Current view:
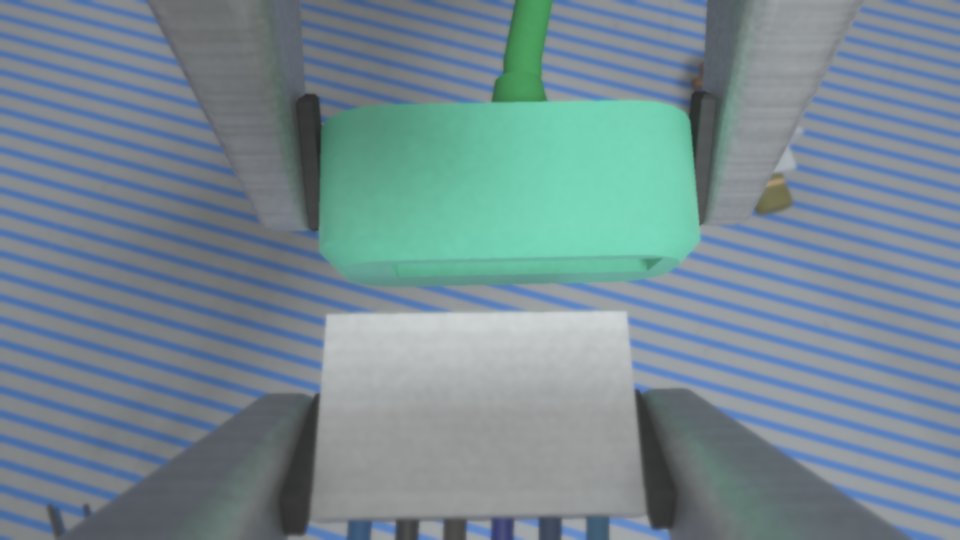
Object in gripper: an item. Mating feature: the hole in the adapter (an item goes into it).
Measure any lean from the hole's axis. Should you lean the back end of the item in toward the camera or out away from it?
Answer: away

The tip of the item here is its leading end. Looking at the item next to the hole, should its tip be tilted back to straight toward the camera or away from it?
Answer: Its tip should be tilted back toward the camera.

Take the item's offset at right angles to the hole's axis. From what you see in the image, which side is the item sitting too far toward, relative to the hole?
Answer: The left

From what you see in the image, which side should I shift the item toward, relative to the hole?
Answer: The right

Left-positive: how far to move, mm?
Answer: -5.2 mm

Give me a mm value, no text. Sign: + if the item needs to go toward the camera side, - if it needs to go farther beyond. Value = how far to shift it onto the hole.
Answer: -7.0

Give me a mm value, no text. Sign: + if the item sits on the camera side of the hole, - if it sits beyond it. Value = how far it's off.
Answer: 7.0

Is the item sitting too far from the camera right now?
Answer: No
